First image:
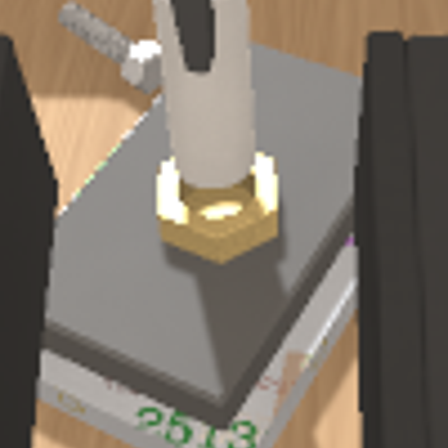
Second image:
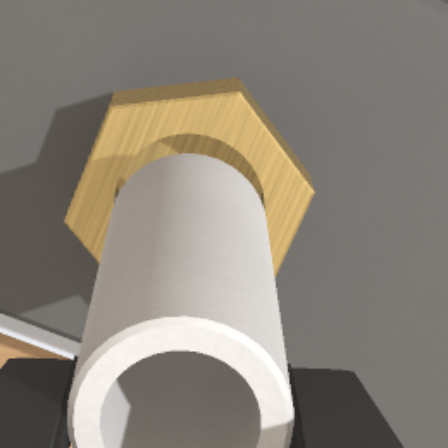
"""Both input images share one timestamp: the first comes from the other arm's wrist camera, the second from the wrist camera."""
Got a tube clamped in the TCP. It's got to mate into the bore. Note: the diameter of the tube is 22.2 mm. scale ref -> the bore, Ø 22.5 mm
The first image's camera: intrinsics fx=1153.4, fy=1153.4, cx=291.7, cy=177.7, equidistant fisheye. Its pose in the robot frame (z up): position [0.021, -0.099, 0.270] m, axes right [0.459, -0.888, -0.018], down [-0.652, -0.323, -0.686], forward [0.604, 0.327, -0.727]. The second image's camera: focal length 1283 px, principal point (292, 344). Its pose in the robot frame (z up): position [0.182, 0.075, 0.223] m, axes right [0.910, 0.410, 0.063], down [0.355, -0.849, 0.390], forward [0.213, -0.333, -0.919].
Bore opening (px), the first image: (217, 186)
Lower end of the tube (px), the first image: (214, 158)
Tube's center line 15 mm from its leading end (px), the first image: (210, 118)
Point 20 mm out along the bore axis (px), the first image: (212, 134)
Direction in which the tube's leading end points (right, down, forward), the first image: [0.02, 0.69, 0.73]
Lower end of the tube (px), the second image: (188, 230)
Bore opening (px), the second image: (189, 207)
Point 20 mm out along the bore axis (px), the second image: (187, 250)
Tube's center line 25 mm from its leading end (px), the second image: (186, 292)
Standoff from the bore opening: 11 mm
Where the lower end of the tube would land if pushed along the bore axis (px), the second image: (189, 207)
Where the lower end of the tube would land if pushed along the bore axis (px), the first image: (217, 186)
